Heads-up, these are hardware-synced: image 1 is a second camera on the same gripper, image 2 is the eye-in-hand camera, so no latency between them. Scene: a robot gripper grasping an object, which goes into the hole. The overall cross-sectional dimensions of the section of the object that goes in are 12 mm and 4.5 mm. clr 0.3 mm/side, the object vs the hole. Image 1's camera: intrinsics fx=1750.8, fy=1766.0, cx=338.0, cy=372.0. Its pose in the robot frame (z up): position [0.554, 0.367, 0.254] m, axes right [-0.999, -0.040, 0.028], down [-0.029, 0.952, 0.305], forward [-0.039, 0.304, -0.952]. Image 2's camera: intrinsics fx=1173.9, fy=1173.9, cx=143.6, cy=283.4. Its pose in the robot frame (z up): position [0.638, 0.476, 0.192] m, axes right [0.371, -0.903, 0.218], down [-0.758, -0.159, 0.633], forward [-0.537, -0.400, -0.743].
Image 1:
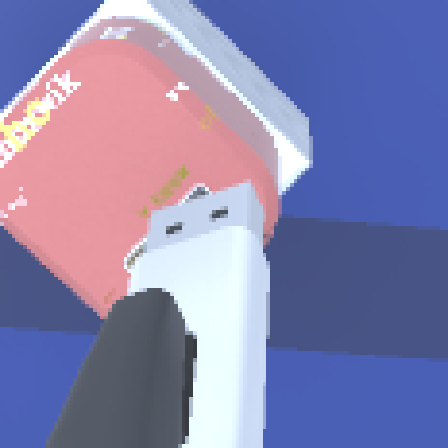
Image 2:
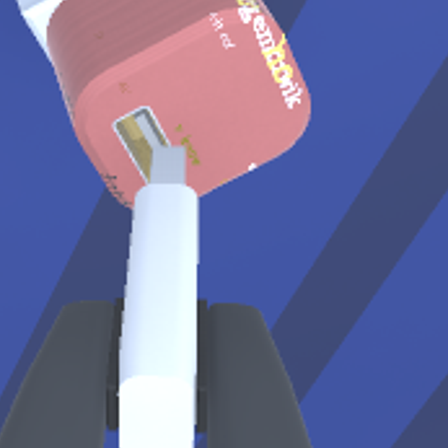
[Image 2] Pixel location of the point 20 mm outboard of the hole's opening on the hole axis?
[184, 235]

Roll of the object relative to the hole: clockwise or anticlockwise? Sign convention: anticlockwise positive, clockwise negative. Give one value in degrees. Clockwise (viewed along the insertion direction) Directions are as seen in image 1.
-25

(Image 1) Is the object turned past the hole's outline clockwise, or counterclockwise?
clockwise

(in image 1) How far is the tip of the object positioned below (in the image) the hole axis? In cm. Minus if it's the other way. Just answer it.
-0.36

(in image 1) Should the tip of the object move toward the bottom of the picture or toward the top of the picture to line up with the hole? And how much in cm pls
down, 0.36 cm

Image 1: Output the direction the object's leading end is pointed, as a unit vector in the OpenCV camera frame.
[-0.01, -0.56, 0.83]

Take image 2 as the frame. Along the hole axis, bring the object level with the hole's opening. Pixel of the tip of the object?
[164, 172]

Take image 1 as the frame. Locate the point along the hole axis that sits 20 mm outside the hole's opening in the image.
[166, 285]

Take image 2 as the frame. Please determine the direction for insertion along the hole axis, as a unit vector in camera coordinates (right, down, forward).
[-0.22, -0.63, 0.74]

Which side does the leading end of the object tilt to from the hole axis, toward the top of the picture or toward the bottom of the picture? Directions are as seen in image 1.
up

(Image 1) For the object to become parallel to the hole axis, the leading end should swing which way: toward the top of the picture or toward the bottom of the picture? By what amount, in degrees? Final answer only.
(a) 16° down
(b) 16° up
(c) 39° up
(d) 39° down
a

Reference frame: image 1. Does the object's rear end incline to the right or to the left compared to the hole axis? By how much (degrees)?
left, 1°

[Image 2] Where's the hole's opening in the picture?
[148, 147]

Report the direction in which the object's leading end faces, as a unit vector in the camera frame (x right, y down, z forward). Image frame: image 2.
[0.04, -0.56, 0.83]

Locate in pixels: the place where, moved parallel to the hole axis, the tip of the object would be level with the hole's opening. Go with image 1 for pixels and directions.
[208, 207]

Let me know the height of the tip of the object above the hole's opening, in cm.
0.27 cm

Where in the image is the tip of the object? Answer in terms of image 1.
[207, 212]

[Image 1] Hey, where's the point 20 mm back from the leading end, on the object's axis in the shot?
[197, 309]

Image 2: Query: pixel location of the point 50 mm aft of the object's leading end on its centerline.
[156, 419]

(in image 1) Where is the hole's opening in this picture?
[178, 239]

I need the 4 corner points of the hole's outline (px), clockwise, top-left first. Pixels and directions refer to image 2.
[113, 123], [146, 106], [182, 171], [151, 187]

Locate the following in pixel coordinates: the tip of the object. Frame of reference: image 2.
[168, 184]
